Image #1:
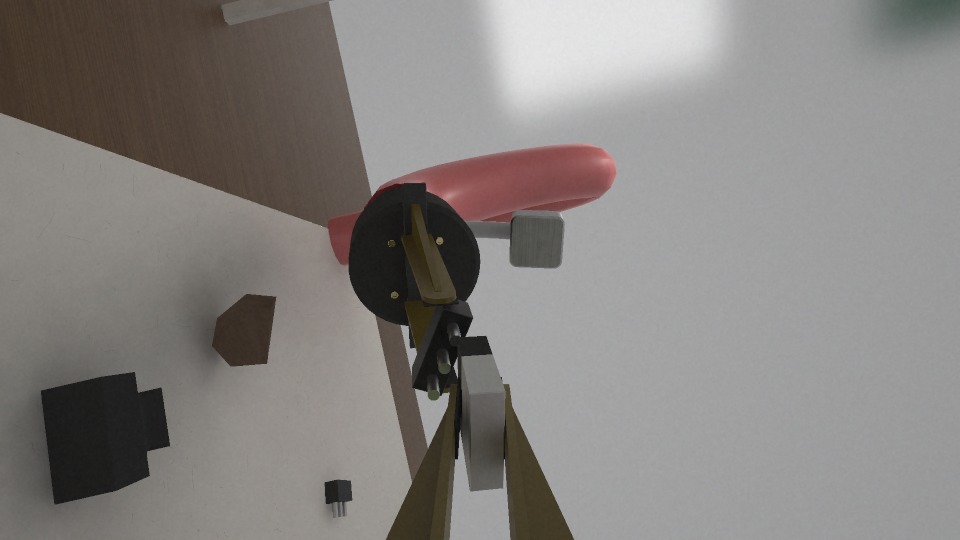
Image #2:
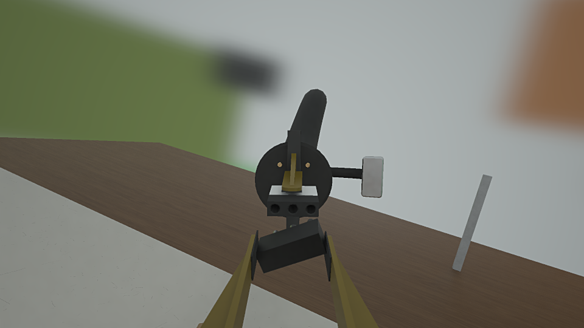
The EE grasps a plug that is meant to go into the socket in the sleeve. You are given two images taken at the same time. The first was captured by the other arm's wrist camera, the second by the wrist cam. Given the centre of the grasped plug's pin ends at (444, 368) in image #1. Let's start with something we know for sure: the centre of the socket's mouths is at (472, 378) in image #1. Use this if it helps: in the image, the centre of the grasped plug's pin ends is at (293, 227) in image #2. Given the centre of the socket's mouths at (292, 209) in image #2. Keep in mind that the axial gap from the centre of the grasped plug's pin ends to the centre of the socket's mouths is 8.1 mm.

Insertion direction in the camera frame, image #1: [0.14, 0.30, -0.94]
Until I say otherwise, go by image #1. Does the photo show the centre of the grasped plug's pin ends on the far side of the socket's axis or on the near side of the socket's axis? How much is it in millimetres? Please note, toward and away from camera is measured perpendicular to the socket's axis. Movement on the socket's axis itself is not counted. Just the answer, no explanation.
2.0 mm to the near side
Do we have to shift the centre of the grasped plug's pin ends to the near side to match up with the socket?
No
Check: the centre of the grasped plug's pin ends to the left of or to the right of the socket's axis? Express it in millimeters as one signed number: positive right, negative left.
-9.4
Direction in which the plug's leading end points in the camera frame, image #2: [0.05, -0.22, 0.97]
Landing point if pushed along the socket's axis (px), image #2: (293, 222)
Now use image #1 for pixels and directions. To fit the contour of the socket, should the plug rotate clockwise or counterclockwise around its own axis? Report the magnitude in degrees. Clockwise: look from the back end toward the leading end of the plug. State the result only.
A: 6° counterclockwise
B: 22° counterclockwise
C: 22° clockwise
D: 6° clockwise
C
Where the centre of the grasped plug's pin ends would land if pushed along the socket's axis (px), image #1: (446, 379)
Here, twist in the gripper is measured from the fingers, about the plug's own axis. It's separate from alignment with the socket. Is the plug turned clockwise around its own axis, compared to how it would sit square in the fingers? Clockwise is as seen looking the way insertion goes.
No
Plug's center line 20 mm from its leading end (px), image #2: (291, 242)
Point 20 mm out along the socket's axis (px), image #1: (466, 353)
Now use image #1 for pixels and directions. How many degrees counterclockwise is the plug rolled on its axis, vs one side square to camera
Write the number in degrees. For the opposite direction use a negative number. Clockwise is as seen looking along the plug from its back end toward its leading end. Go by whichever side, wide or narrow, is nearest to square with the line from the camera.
28
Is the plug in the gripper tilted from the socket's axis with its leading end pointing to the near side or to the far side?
Near side
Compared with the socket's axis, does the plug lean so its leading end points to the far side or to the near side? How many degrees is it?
2° to the near side
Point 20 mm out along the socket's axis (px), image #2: (292, 221)
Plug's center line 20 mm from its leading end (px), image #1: (441, 346)
